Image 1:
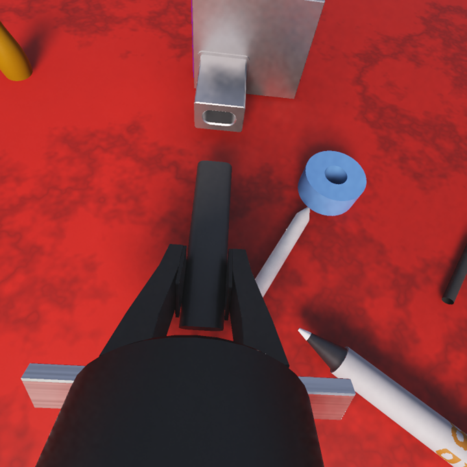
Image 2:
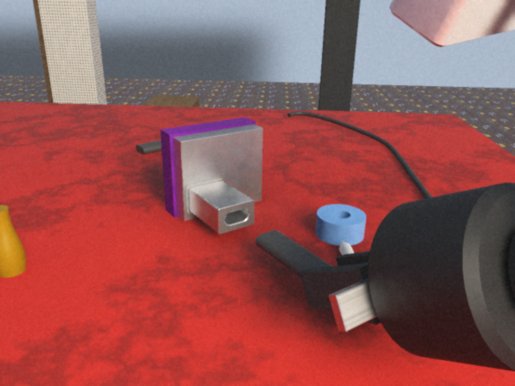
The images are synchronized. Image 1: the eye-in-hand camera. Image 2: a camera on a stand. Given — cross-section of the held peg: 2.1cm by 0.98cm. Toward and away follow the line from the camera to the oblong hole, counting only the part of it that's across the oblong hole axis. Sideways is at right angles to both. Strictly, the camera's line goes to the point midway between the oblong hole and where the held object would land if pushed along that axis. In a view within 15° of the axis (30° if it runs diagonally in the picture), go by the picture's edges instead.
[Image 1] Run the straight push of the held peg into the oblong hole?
Yes. It's lined up and straight, so slide it straight in.
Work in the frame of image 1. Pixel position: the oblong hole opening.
(219, 118)
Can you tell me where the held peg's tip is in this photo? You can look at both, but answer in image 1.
(214, 166)
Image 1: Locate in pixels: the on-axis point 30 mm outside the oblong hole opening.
(216, 152)
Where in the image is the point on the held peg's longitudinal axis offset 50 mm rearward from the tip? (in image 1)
(208, 240)
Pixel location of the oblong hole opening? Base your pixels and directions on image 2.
(237, 217)
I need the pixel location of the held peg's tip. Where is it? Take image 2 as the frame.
(267, 238)
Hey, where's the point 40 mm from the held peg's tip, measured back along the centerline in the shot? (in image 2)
(303, 262)
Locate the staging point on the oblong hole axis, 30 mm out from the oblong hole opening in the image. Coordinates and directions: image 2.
(258, 232)
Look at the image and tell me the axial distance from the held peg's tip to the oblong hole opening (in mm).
41.1 mm
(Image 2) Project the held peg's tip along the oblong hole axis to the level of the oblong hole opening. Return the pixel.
(237, 216)
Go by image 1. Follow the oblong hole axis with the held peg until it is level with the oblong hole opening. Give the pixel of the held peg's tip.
(218, 117)
